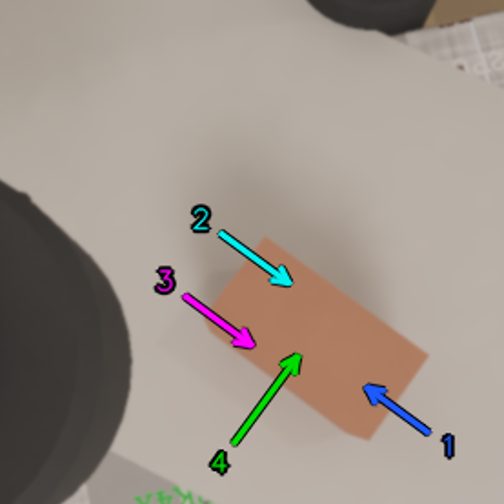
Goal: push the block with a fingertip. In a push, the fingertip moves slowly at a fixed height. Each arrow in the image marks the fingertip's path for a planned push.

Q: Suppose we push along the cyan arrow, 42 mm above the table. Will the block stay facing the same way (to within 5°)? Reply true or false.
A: false
